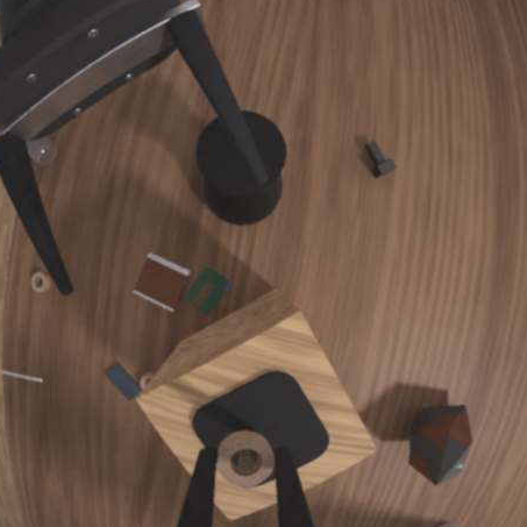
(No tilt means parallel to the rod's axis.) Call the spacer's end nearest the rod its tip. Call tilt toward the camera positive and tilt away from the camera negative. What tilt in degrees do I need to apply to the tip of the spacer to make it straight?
+10°
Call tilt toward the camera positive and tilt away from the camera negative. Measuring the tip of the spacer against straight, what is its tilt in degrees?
-10°
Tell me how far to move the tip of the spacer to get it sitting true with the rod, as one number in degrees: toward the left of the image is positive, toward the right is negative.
-5°
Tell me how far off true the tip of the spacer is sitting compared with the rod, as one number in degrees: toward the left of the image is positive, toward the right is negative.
5°
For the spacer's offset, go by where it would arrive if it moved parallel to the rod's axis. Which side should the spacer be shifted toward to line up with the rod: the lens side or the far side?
the far side
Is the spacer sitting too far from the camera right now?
No
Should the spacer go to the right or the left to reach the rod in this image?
The right
